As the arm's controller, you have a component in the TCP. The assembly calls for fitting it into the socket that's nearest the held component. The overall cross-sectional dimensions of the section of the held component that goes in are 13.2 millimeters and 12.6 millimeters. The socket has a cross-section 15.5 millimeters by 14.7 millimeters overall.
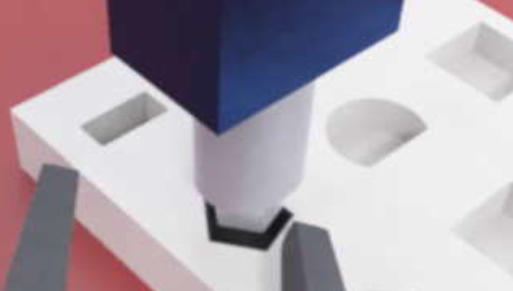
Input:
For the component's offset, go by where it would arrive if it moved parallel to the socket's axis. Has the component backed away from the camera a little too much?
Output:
Yes
